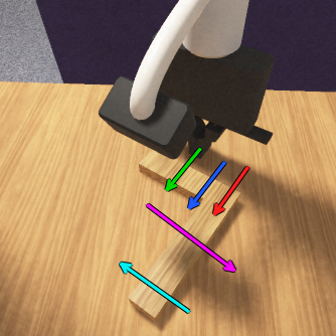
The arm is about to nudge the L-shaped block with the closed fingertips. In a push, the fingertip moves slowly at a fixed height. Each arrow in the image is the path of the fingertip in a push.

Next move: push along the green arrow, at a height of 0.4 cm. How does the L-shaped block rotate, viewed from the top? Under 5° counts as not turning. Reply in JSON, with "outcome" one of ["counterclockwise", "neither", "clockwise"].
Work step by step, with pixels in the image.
The push goes from [199, 149] to [167, 189].
In the image, it goes mostly down.
The center of mass is at [184, 216].
The push's line passes left of the center of mass.
Pushing down, left of the center of mass, turns it counterclockwise.
Answer: {"outcome": "counterclockwise"}
